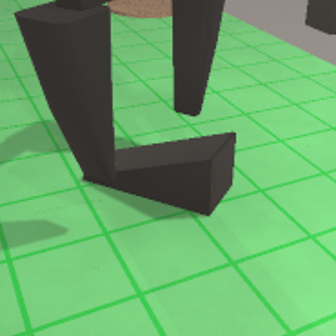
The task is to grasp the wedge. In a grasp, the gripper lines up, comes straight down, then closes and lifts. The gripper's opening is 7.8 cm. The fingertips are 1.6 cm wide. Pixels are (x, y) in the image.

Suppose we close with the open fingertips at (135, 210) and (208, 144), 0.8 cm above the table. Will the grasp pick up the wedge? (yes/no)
yes
